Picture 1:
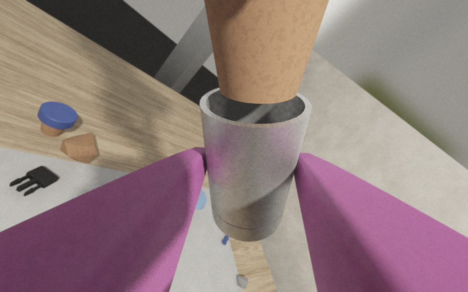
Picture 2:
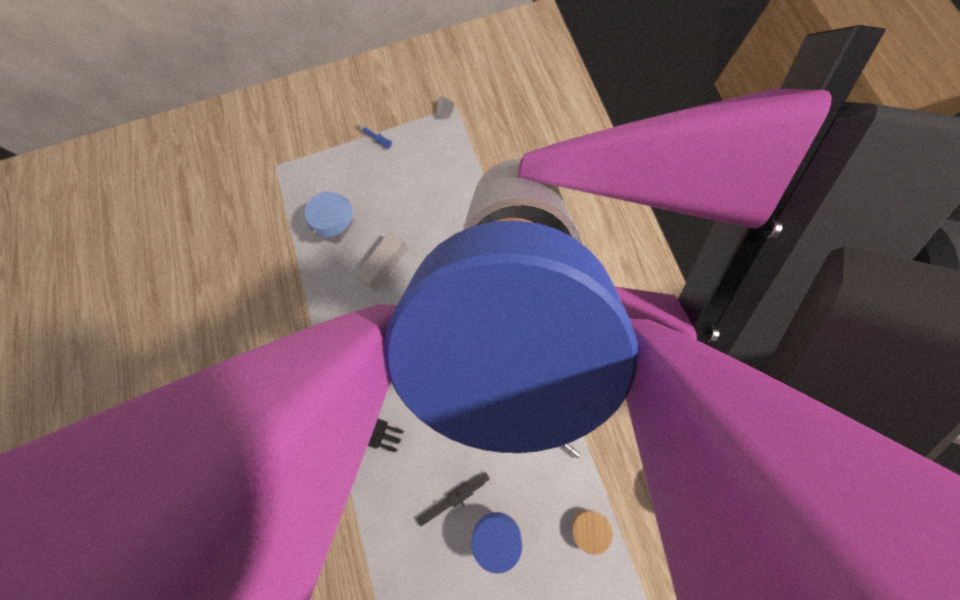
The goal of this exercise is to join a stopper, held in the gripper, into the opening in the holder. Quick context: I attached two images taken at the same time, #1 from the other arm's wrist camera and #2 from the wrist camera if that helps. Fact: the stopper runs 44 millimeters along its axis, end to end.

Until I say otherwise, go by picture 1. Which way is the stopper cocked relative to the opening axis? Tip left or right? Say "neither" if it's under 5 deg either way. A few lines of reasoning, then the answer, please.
Tip at [257, 89]
10 mm back along its center line: [260, 53]
If it were straight, that would be at [260, 53]
The difference has a component of 0.1 px left
At about 3.65 px/mm, that's 0.1 / 3.65 = 0.0 mm
Its tail end leans asin(0.0 / 10) = 0° that way
=> neither

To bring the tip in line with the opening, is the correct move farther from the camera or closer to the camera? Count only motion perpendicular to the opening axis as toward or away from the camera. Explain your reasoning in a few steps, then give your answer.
Picture 1: tip at [257, 89], opening at [254, 100]
Picture 2: tip at [511, 261], opening at [518, 261]
Let g be the gap along the axis, d the offset away from picture 1's camera, and s the offset to the right in picture 1
s ≈ 0.7 mm
In picture 1 it looks 3.3 mm out along the axis: 0.93 g + 0.37 d = 3.3
In picture 2 it looks -1.8 mm across the axis (right is positive): -0.97 d + 0.25 s = -1.8
Solving: g = 2.7 mm, d = 2.0 mm
=> Closer
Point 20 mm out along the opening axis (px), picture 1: [260, 21]
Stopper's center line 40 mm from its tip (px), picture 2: [507, 359]
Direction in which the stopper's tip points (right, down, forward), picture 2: [0.09, -0.51, 0.85]
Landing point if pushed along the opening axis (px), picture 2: [511, 257]
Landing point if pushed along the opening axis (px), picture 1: [256, 98]
